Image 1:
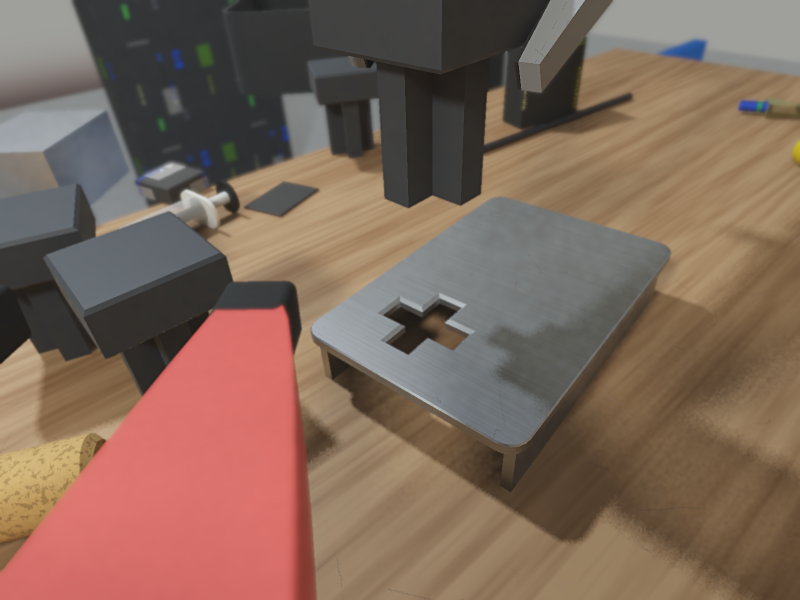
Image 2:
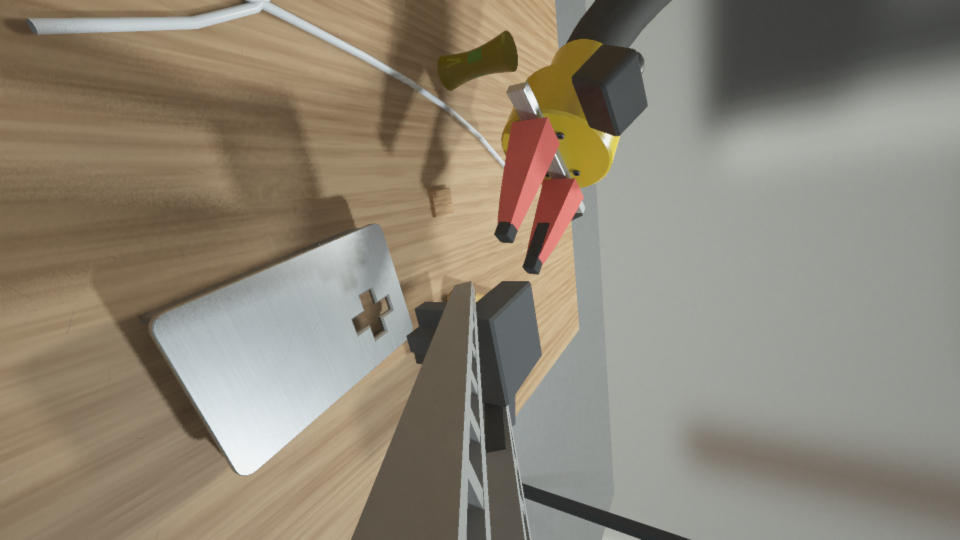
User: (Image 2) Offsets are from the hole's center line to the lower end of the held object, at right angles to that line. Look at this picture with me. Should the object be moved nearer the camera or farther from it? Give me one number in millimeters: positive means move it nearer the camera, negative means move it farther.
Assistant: -3.9 mm

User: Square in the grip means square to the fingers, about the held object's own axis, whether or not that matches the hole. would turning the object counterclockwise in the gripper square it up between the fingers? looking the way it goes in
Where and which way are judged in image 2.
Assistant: yes

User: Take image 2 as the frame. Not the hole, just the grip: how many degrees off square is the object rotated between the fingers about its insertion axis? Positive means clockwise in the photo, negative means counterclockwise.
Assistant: 11°

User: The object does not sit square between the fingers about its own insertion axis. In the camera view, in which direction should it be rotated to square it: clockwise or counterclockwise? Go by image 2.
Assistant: Counterclockwise

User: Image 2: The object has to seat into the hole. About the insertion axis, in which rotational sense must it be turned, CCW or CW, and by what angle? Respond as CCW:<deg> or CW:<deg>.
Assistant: CCW:4

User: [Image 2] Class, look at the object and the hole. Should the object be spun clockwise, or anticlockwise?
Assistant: anticlockwise

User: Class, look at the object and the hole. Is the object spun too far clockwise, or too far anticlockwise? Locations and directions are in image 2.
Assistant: clockwise

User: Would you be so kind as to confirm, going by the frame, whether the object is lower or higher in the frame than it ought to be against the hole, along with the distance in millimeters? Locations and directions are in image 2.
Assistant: Lower, 5.0 mm
